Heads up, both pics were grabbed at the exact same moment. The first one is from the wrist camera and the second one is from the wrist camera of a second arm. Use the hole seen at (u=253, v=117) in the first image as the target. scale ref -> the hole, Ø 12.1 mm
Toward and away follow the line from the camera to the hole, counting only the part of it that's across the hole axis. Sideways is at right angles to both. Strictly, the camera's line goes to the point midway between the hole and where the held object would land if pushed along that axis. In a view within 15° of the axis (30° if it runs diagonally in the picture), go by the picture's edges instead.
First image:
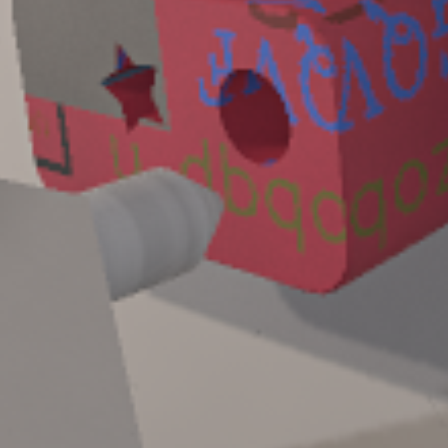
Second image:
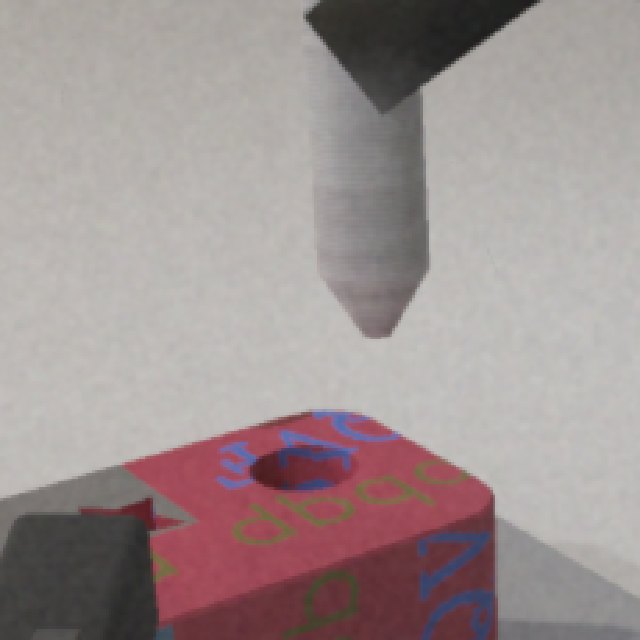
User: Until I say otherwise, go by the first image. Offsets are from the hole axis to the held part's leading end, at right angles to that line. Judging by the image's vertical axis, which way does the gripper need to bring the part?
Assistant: Up
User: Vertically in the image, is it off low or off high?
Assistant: Low
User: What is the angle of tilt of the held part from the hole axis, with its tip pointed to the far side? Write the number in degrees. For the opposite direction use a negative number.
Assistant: 6
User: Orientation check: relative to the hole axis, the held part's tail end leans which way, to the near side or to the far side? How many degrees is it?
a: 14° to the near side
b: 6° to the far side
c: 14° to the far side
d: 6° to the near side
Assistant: d
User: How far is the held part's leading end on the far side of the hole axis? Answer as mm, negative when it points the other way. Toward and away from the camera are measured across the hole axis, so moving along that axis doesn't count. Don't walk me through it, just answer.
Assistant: -5
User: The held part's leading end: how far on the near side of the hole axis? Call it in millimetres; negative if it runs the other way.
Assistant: 5
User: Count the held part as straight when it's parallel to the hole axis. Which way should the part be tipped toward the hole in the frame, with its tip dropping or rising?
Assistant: rising
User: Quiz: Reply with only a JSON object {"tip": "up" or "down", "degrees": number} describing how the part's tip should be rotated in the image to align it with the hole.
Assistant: {"tip": "up", "degrees": 4}
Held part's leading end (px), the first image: [214, 204]
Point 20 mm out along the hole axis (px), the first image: [126, 174]
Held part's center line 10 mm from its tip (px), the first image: [149, 228]
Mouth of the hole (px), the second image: [304, 467]
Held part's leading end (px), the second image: [377, 335]
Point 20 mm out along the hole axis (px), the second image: [291, 294]
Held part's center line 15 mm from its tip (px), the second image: [369, 194]
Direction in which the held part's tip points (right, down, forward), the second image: [0.04, 0.91, 0.40]
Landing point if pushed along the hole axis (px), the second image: [383, 460]
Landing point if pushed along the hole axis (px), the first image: [305, 159]
